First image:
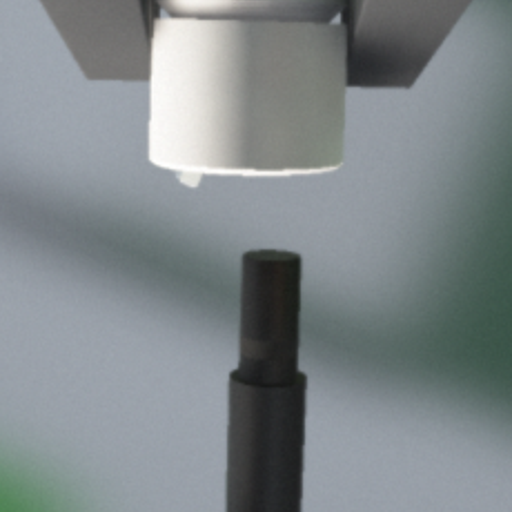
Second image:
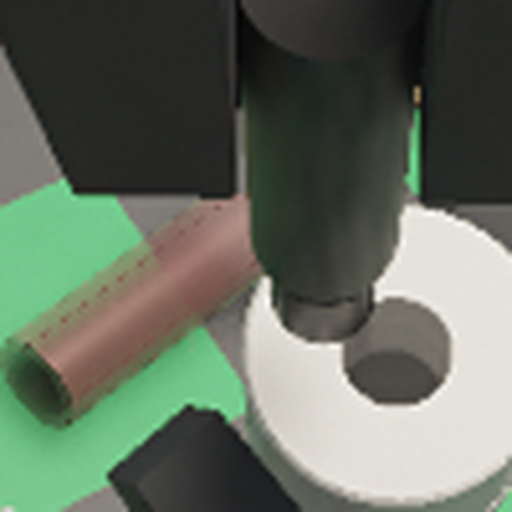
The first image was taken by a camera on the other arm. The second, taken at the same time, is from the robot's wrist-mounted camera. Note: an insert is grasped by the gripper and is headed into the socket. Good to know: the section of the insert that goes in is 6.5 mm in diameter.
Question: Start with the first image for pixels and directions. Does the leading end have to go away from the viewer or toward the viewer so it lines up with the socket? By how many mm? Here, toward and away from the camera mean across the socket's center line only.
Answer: toward, 4.0 mm
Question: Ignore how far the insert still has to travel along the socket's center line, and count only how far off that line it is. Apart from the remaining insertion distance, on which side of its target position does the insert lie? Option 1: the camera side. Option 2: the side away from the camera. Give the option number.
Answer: 2
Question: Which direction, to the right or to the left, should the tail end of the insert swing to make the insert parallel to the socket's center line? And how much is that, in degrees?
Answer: 0°
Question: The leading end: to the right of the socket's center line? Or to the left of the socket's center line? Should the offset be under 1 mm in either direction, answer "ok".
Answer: right
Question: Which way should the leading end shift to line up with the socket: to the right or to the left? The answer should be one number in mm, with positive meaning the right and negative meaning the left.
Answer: -2.9
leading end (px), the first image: [271, 254]
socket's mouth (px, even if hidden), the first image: [246, 162]
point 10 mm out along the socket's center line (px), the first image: [244, 257]
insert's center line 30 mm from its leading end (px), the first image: [263, 510]
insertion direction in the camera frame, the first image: [0.03, -1.00, -0.01]
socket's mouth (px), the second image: [396, 352]
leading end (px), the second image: [322, 294]
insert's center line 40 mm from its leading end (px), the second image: [330, 64]
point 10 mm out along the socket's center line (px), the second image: [402, 310]
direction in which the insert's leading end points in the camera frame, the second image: [-0.02, 0.33, 0.94]
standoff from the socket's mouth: 10.4 mm
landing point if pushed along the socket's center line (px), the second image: [321, 338]
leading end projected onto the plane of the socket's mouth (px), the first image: [274, 159]
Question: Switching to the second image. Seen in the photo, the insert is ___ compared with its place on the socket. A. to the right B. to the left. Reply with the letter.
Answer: B
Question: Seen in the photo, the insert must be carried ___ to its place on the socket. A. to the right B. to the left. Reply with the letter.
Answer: A
